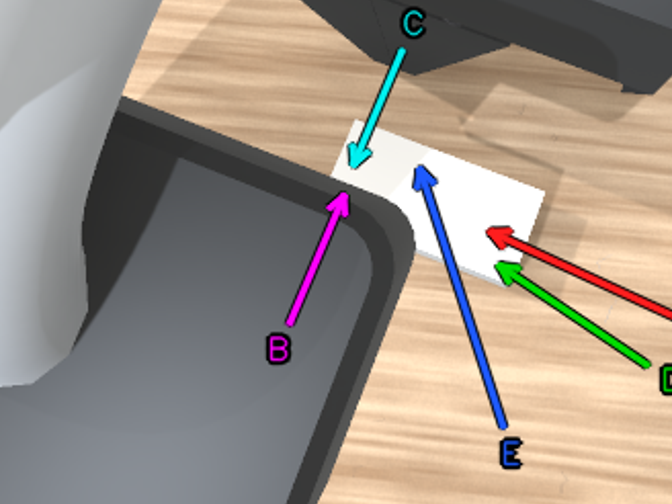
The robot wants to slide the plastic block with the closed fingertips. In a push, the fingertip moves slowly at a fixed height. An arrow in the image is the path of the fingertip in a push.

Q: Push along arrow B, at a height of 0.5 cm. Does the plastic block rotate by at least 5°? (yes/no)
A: yes

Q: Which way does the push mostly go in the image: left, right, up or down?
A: up

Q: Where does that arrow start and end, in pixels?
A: From [289, 323] to [343, 196]
